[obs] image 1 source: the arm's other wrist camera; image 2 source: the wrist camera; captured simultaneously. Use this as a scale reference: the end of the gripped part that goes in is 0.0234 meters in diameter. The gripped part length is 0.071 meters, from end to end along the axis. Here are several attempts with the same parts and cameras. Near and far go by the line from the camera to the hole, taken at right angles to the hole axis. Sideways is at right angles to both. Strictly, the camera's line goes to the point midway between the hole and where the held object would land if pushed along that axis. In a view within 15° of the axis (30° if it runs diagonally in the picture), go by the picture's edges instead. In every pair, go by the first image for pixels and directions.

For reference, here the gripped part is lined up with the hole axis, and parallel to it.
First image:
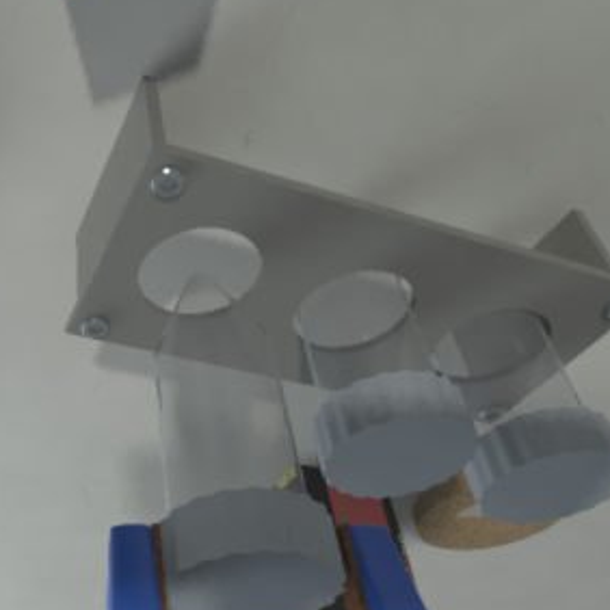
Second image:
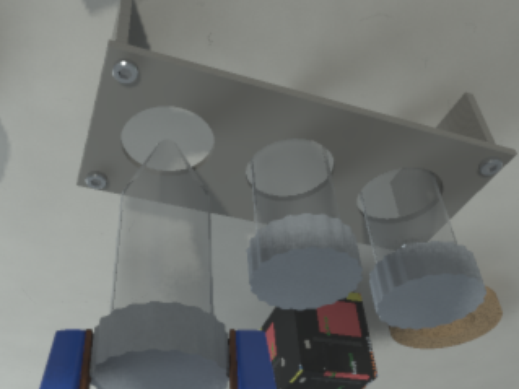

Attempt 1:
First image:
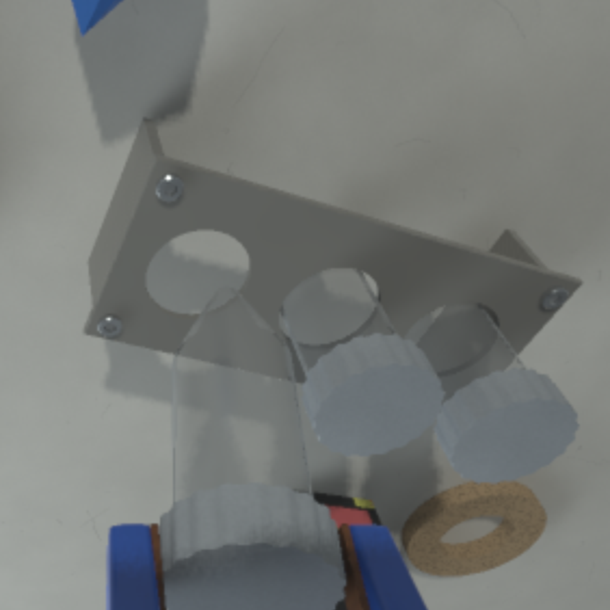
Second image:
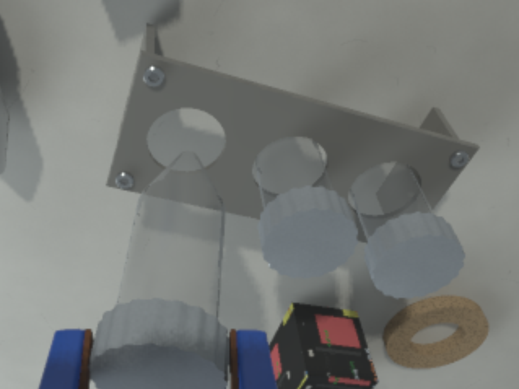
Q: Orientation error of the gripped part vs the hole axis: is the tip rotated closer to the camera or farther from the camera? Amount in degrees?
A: 3° closer
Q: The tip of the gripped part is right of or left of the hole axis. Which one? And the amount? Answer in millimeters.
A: 5 mm right
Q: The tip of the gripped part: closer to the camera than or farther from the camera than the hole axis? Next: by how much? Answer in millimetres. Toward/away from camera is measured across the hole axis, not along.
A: 12 mm closer
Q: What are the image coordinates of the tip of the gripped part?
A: (225, 297)
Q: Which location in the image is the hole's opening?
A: (198, 276)

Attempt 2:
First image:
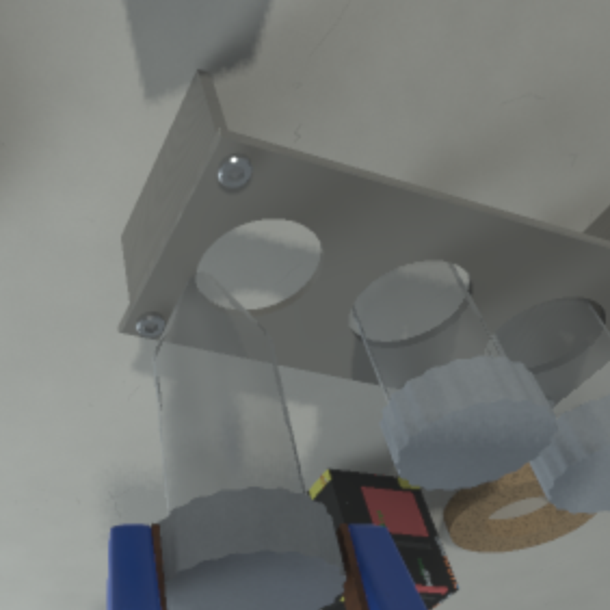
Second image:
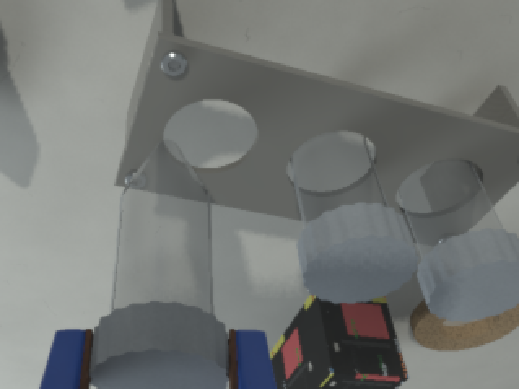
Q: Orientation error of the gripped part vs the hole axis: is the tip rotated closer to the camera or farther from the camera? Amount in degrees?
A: 1° closer
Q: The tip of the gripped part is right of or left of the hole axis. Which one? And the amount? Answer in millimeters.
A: 12 mm left
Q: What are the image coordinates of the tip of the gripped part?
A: (200, 282)
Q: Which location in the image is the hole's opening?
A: (259, 271)
